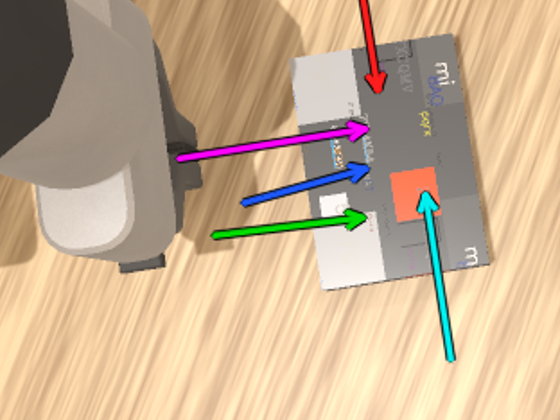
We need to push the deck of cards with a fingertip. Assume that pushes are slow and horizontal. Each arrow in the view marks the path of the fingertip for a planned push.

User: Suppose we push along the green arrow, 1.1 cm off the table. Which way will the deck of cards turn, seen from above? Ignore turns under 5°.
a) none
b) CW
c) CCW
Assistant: c
